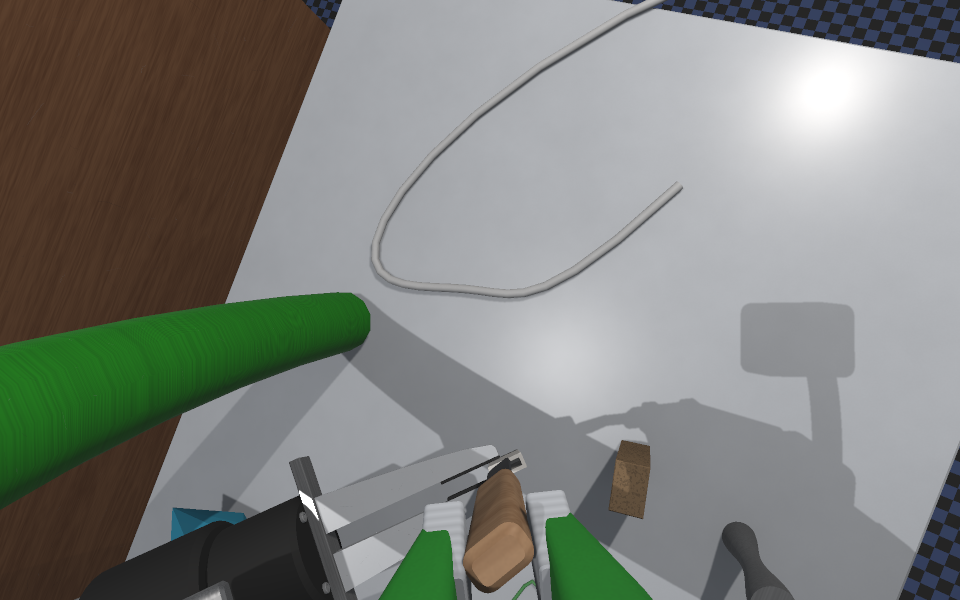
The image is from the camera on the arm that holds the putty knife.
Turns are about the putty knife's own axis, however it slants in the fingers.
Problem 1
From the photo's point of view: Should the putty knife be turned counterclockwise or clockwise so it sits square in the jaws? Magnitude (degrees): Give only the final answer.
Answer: clockwise, 31°
